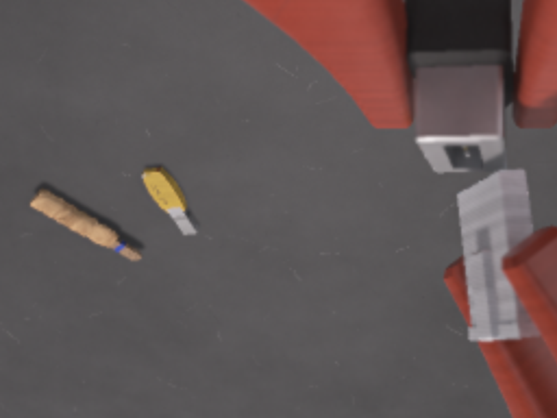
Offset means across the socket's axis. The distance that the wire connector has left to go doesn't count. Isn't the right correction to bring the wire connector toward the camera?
Yes
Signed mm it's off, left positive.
-4 mm
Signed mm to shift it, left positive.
4 mm
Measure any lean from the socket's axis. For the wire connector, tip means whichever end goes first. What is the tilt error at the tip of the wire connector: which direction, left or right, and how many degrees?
Left, 6°
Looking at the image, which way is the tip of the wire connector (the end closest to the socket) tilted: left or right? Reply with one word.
left
